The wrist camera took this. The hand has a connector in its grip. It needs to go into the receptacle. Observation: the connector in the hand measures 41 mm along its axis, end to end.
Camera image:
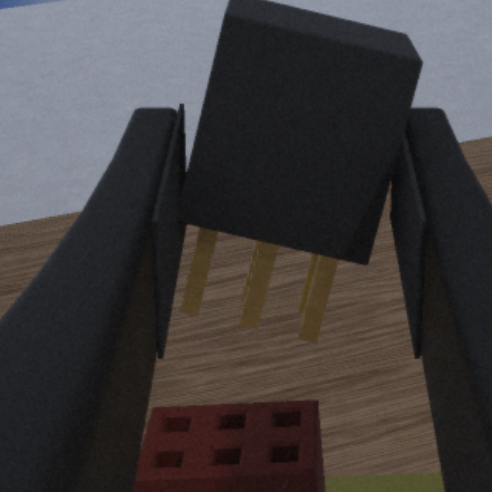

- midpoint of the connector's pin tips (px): (249, 310)
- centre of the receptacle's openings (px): (229, 436)
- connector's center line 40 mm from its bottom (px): (321, 28)
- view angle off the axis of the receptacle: 56°
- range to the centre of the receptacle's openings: 16.5 cm
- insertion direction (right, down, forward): [0.08, 0.97, 0.23]
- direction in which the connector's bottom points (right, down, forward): [-0.24, 0.96, 0.17]
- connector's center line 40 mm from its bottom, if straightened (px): (222, 25)
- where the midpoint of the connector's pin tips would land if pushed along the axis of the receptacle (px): (261, 437)
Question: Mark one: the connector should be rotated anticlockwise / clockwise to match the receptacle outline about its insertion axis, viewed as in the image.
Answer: clockwise
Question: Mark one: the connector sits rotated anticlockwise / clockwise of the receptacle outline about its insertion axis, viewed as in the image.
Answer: anticlockwise
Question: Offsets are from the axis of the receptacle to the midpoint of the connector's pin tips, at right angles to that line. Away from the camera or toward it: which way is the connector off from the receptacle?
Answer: toward
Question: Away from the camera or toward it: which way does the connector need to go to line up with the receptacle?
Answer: away
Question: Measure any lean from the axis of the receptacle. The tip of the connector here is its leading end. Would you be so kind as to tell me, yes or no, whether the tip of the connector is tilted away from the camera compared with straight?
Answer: No
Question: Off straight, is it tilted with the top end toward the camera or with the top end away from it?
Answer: Top away
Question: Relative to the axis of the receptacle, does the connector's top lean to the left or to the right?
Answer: right
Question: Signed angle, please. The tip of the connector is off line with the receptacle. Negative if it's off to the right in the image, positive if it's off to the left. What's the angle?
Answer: 19°
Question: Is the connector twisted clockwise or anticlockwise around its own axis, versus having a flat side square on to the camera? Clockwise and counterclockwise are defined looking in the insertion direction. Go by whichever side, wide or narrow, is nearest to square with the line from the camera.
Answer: anticlockwise
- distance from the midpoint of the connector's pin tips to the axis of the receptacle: 0.0046 m
